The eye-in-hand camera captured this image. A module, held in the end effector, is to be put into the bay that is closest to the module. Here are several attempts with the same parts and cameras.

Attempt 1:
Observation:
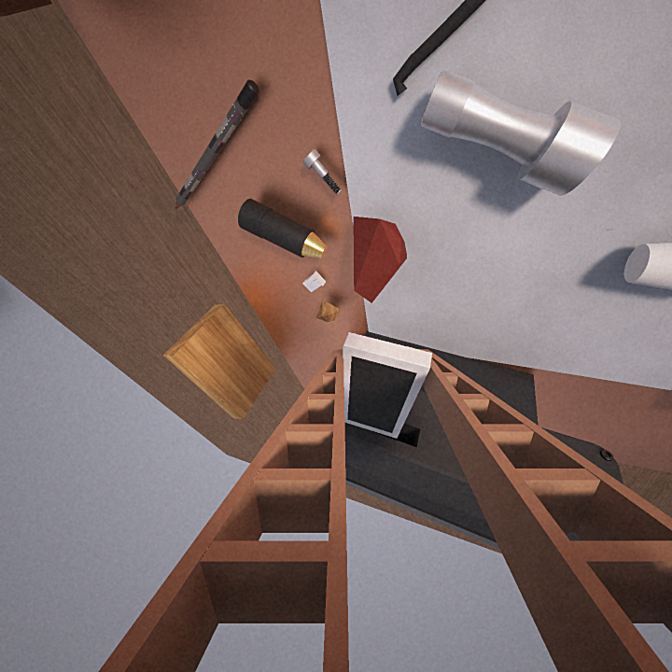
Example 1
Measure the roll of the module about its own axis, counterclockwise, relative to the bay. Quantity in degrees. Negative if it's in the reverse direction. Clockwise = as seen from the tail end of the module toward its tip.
3.6
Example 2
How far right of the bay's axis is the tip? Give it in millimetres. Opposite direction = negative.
-8.7
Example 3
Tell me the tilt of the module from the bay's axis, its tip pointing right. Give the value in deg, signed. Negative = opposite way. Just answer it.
-2.4
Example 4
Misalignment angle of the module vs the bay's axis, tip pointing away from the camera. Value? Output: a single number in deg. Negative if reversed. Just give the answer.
2.1
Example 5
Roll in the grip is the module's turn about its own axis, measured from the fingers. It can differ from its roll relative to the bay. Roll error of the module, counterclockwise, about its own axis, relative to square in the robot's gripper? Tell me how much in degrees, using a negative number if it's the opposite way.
-17.6
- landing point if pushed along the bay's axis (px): (369, 424)

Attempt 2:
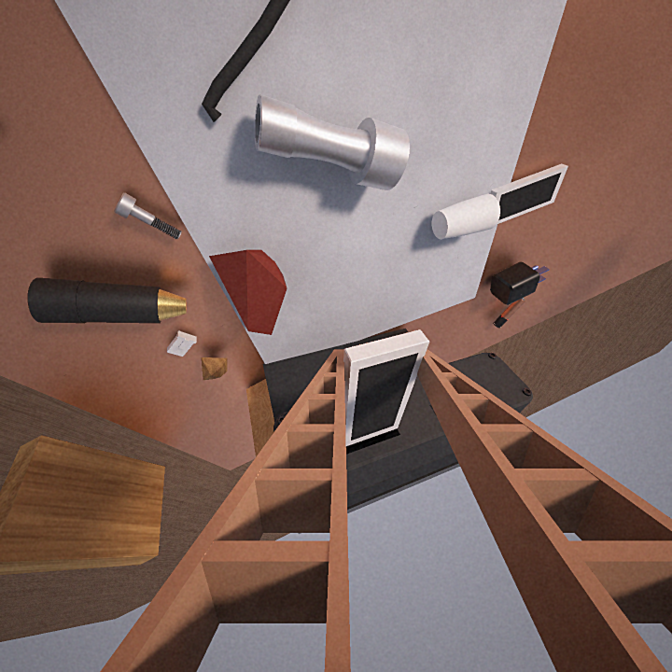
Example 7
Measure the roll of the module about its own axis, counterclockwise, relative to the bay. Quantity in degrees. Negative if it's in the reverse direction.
0.0
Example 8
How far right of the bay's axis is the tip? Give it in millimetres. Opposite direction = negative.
0.1
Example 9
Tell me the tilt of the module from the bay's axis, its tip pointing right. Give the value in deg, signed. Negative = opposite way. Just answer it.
0.0
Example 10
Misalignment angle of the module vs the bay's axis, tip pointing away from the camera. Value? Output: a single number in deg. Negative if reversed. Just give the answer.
0.0
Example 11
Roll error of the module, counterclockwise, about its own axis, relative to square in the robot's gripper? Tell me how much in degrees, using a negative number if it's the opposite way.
19.9
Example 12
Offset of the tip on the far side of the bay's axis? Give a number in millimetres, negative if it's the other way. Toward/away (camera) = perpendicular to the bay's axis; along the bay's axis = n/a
-0.3
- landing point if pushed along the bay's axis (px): (368, 436)

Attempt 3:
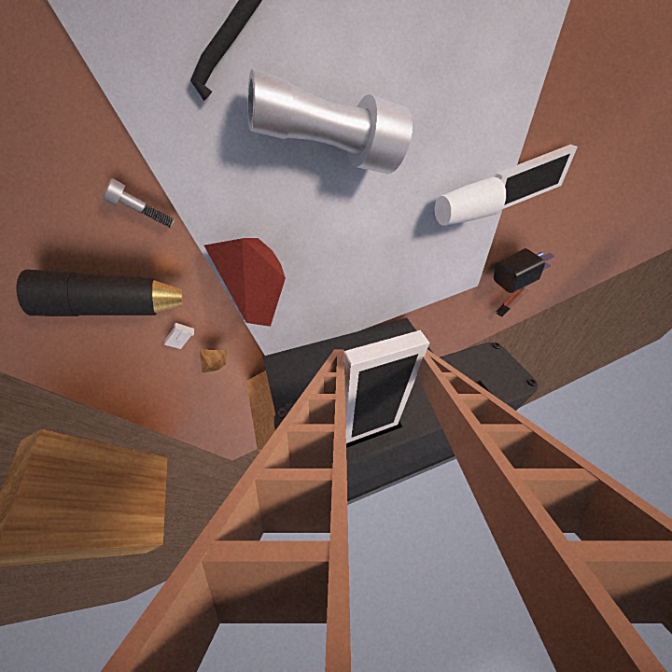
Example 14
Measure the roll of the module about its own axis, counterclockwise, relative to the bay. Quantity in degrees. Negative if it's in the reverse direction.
0.0
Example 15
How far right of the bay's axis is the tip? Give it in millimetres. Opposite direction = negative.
-0.3
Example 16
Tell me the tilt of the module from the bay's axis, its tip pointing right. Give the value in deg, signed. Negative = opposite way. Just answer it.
-0.1
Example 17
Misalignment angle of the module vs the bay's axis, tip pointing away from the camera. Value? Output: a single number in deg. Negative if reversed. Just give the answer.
0.0
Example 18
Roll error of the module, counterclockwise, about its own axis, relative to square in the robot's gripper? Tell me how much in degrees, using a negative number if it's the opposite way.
20.3
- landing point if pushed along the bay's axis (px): (369, 428)

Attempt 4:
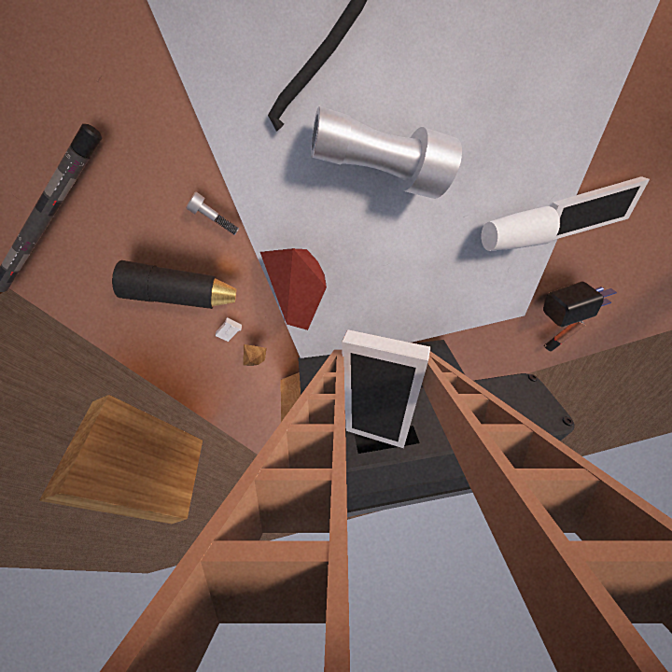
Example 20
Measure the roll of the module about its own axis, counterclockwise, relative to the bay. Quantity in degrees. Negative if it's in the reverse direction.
-28.2
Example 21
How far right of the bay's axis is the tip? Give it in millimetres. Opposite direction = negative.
-6.1
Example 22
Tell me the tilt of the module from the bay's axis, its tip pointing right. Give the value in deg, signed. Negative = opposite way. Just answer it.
2.1
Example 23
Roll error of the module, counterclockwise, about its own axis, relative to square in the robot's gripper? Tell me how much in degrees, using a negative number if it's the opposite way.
-18.8
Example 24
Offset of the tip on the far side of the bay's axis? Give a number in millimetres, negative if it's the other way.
-2.8
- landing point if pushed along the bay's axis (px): (374, 440)

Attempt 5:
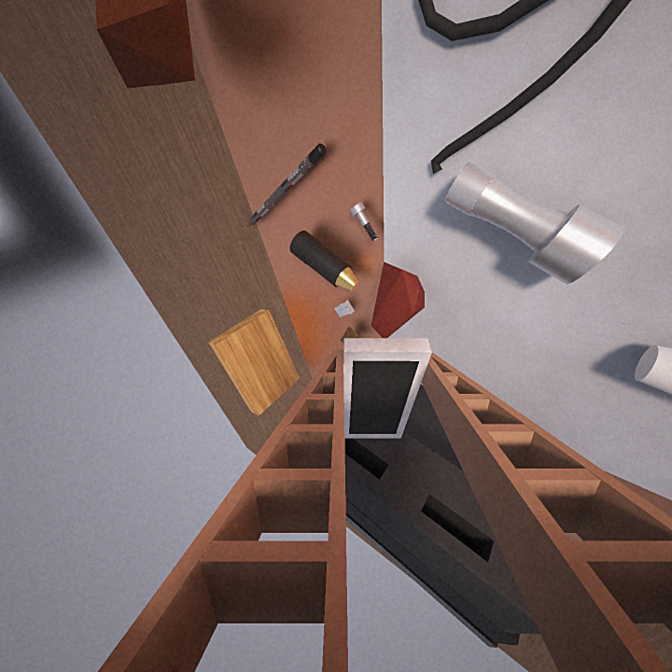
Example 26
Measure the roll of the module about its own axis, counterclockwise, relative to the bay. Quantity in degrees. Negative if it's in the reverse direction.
37.0
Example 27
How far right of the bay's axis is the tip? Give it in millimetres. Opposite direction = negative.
4.0
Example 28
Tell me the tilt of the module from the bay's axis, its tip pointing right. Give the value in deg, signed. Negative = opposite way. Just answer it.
0.7
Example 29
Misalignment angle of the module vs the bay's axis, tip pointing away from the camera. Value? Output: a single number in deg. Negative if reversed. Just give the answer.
1.9
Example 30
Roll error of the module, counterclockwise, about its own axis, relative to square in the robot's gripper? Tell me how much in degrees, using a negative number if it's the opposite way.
0.0
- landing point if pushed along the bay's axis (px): (366, 454)

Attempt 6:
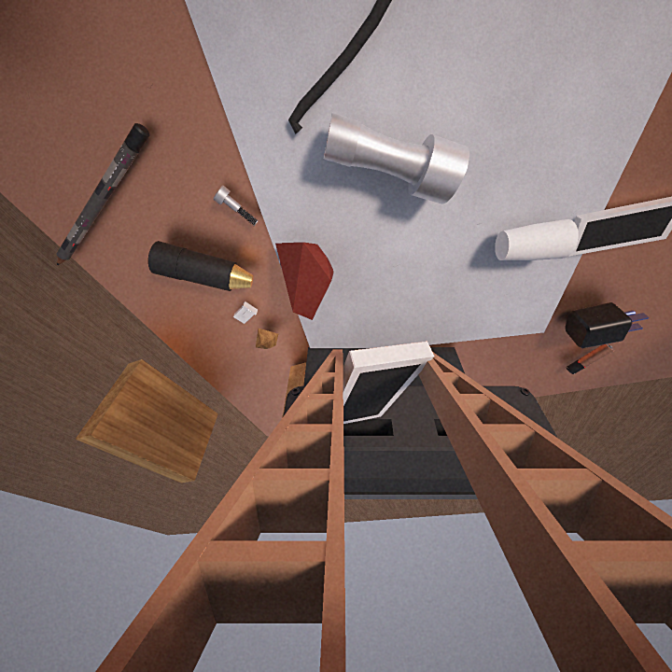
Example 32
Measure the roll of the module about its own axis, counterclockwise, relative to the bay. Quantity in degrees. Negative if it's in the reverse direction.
14.5
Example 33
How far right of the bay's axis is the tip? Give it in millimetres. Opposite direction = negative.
-5.7
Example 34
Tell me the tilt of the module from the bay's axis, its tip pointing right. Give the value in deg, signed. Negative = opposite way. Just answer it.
-10.9
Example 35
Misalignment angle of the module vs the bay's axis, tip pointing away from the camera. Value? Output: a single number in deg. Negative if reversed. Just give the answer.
9.5
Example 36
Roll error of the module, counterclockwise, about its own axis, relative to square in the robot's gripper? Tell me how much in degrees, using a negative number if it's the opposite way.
13.6
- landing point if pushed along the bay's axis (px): (352, 426)

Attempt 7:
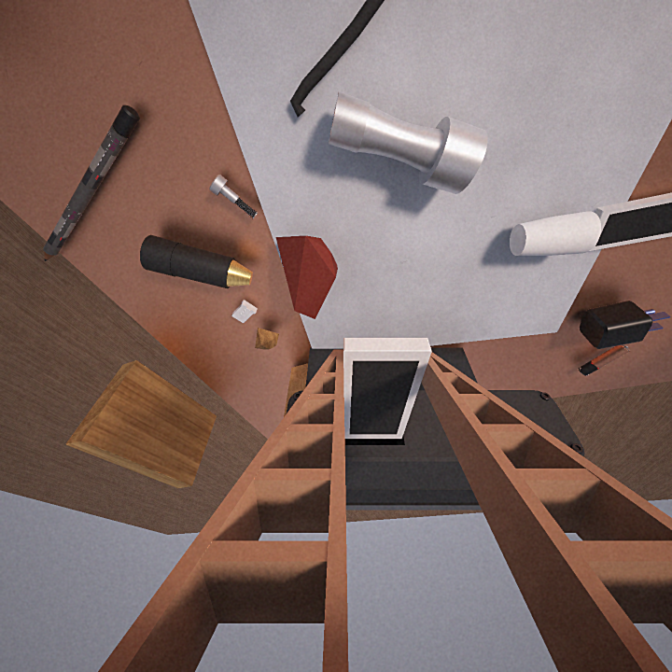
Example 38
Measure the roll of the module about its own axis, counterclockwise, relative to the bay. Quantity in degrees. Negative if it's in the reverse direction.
0.0
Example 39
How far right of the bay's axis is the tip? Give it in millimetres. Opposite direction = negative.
0.0
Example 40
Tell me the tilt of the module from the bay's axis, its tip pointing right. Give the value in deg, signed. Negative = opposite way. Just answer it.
0.0
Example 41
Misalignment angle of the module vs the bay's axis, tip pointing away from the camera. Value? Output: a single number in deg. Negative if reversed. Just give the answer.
0.0
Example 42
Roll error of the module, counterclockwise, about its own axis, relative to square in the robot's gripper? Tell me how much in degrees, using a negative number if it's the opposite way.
0.0
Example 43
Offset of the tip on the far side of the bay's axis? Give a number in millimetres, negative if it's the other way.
0.0
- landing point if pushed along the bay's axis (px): (371, 435)

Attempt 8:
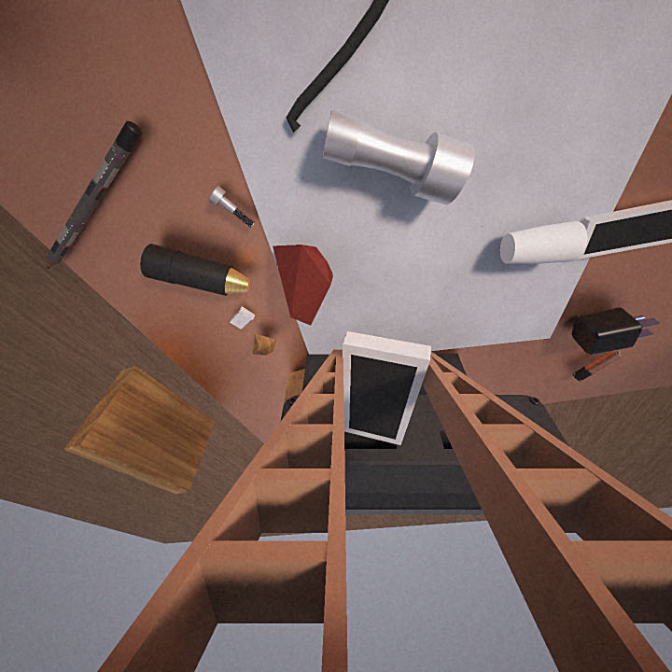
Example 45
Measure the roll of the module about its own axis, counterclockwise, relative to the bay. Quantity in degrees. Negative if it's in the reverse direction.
-14.6
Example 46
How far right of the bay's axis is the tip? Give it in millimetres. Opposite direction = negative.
3.7
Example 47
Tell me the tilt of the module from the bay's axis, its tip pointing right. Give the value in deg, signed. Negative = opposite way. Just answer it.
0.0
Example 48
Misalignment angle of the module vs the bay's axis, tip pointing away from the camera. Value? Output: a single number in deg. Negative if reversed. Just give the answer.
1.6
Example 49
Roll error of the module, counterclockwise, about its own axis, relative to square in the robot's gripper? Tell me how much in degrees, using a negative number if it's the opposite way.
-14.6
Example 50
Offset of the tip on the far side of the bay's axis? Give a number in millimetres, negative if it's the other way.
1.0
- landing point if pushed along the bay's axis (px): (371, 439)
